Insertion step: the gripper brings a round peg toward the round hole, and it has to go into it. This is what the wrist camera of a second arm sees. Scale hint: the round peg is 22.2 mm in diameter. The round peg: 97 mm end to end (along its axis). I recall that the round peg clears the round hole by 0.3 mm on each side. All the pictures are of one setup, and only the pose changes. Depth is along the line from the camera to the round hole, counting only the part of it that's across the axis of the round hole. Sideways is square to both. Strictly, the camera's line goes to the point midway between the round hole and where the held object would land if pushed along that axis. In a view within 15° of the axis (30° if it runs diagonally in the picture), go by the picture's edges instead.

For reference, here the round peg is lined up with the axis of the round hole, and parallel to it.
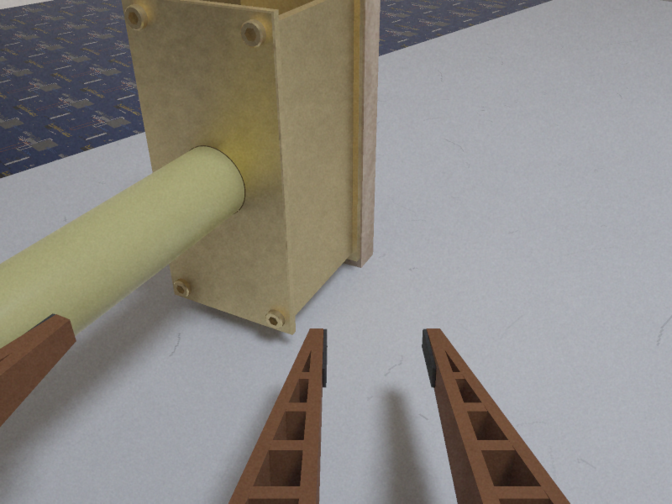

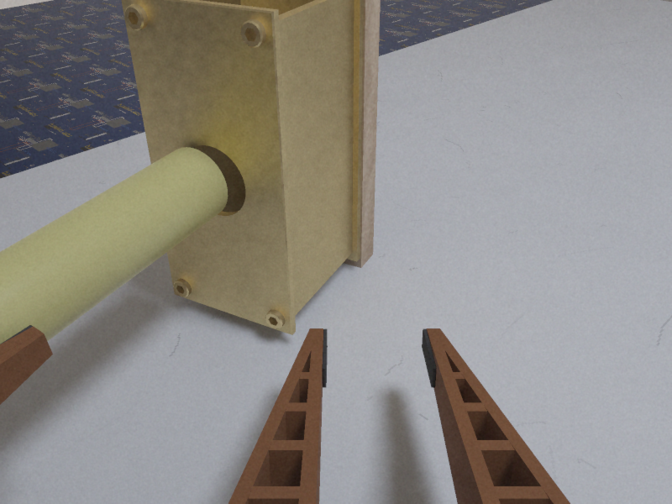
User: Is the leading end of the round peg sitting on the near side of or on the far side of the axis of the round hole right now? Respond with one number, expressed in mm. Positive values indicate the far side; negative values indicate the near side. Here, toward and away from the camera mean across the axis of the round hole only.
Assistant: 4.0

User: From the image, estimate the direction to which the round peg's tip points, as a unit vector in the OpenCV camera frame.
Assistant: [0.46, -0.49, 0.74]

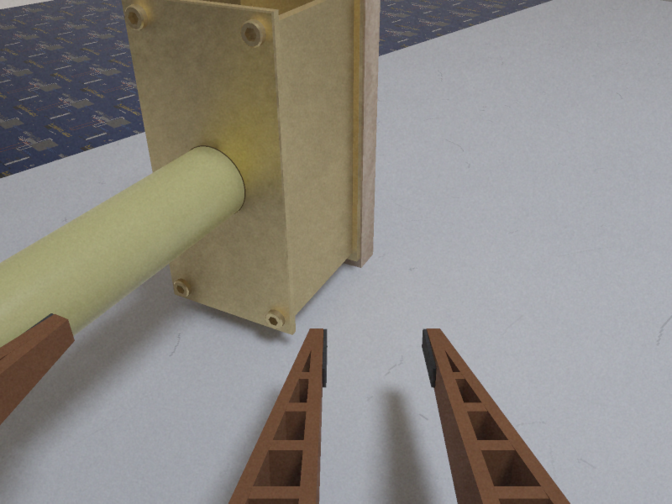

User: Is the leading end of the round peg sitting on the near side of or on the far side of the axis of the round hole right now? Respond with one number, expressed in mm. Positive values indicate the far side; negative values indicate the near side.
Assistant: -0.1

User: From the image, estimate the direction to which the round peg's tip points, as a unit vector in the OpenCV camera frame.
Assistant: [0.47, -0.49, 0.74]

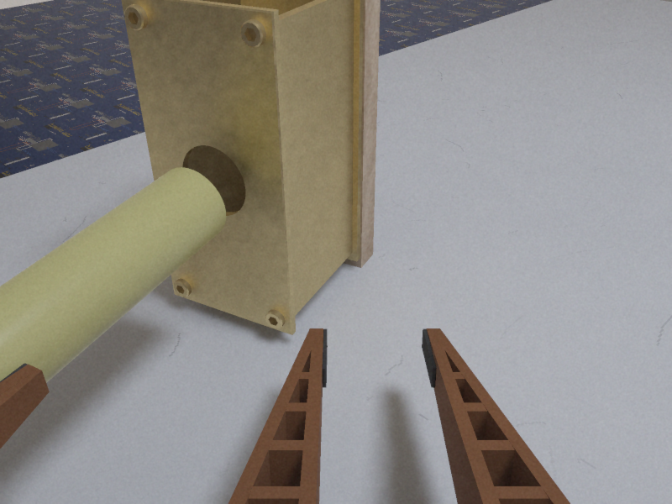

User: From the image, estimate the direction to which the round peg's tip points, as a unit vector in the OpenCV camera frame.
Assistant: [0.44, -0.52, 0.73]

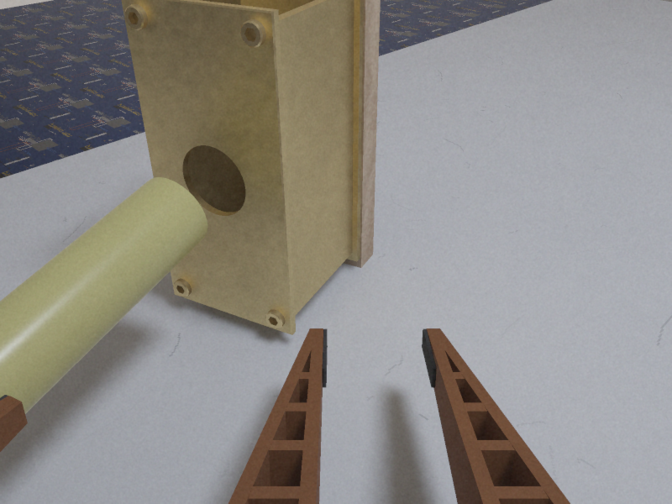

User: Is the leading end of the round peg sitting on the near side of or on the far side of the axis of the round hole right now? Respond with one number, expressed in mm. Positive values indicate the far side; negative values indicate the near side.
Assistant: 4.9

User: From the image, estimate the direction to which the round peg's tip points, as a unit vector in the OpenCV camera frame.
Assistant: [0.46, -0.60, 0.66]

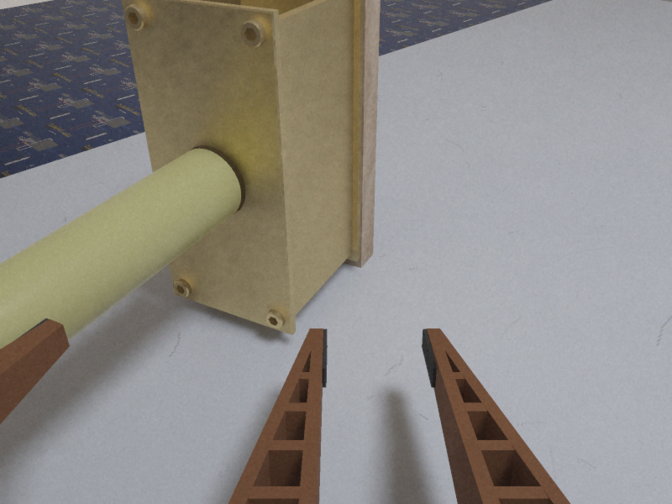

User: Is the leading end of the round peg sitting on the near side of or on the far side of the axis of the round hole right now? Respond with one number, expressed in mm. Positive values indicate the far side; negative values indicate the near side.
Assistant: -0.2

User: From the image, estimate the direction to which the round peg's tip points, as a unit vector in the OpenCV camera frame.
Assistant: [0.46, -0.49, 0.74]

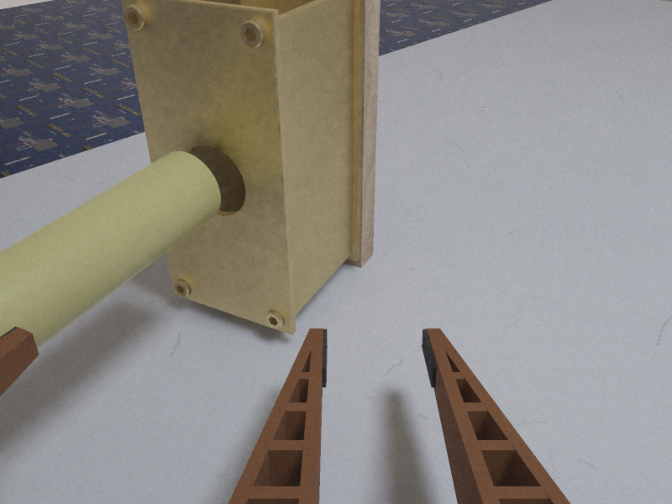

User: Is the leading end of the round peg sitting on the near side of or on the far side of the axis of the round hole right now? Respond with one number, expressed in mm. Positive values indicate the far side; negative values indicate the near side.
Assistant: 3.3

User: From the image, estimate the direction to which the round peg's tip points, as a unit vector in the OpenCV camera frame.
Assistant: [0.47, -0.50, 0.73]

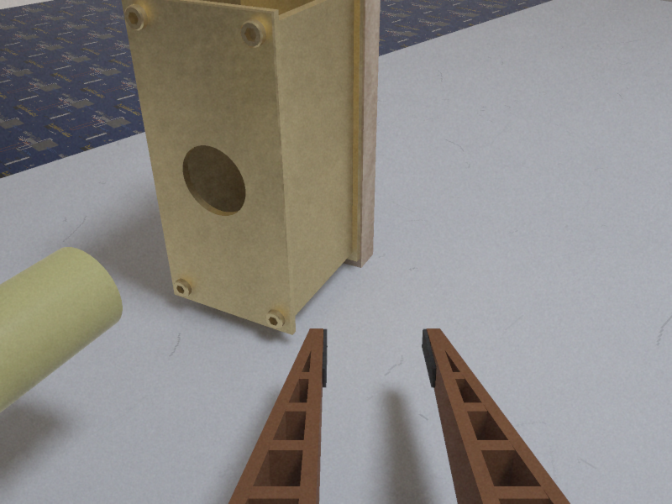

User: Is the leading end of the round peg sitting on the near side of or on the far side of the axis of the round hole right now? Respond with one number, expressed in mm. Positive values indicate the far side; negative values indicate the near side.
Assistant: 2.8

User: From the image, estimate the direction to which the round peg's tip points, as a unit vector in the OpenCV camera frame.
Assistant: [0.46, -0.47, 0.75]
